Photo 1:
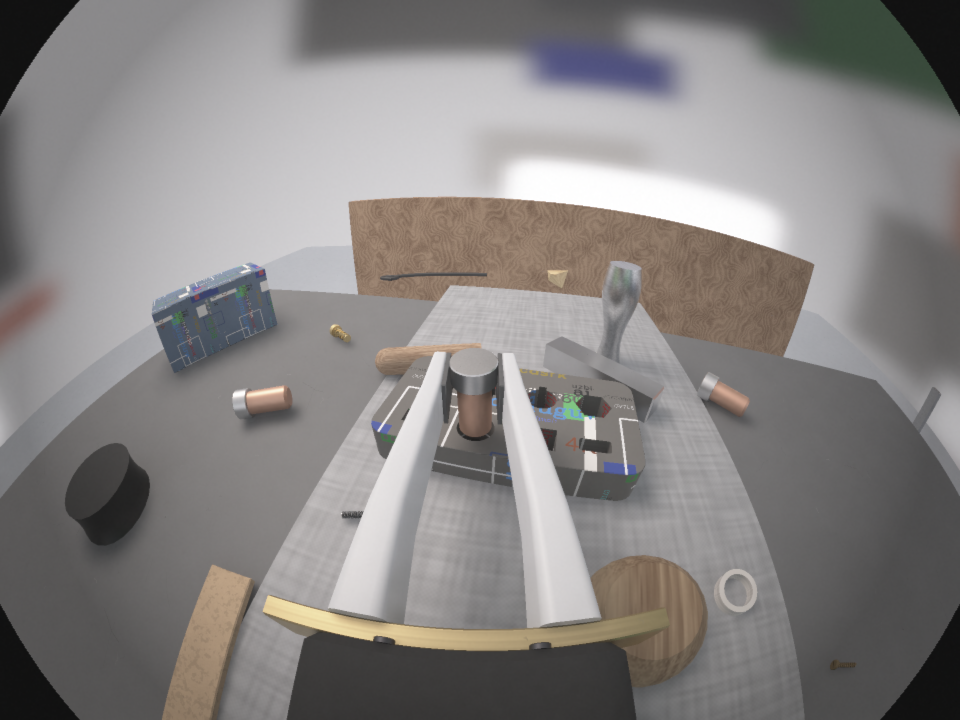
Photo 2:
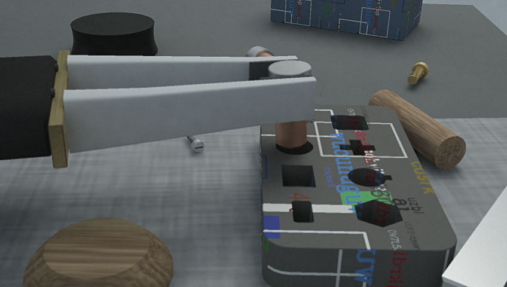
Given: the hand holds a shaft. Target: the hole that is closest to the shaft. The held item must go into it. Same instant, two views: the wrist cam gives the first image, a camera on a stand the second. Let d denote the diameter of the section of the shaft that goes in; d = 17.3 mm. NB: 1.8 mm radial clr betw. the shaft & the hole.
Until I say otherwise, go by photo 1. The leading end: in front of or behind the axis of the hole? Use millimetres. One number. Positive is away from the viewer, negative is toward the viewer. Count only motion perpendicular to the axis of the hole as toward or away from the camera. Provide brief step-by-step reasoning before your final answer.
Photo 1: leading end at (475, 427), hole at (475, 427)
Photo 2: leading end at (291, 143), hole at (294, 146)
Let g be the gap along the axis, d the offset away from photo 1's camera, and s the offset to the right in photo 1
s ≈ 0.0 mm
In photo 1 it looks 0.1 mm out along the axis: 0.73 g + 0.68 d = 0.1
In photo 2 it looks -1.9 mm across the axis (right is positive): 0.95 d + 0.32 s = -1.9
Solving: g = 2.0 mm, d = -2.0 mm
Answer: -2.0

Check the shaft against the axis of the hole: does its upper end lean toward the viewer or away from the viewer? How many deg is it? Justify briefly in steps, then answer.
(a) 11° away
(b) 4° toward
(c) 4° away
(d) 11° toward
Leading end at (475, 427)
30 mm back along its center line: (474, 384)
If it were straight, that would be at (475, 382)
The difference has a component of 2.3 px toward the viewer
At about 1.21 px/mm, that's 2.3 / 1.21 = 1.9 mm
Its upper end leans asin(1.9 / 30) = 4° that way, so its leading end points away from the viewer
Answer: b

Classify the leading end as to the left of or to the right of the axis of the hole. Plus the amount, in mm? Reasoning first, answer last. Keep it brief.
Leading end at (475, 427), hole at (475, 427)
Gap along the axis ≈ 1.9 mm
Pushed straight in, it lands at (475, 430)
Its miss has a component of 0.0 px to the left
Scale that way ≈ 1.83 px/mm
Offset = 0.0 / 1.83 = 0.0 mm
Answer: 0.0 mm

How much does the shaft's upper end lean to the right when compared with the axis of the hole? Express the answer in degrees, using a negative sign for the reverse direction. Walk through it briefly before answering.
Leading end at (475, 427)
30 mm back along its center line: (474, 384)
If it were straight, that would be at (475, 382)
The difference has a component of 1.6 px to the left
At about 2.07 px/mm, that's 1.6 / 2.07 = 0.8 mm
Its upper end leans asin(0.8 / 30) = 2° that way, so its leading end points to the right
Answer: -2

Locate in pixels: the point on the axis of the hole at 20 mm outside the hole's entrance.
(475, 399)

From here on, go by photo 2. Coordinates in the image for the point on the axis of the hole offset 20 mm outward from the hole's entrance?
(296, 113)

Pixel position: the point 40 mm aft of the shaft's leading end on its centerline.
(289, 74)

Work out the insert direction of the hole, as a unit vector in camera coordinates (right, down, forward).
[-0.02, 0.89, 0.45]

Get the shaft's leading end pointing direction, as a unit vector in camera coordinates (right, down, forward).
[0.04, 0.90, 0.44]

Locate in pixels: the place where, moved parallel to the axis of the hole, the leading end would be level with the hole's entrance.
(291, 146)
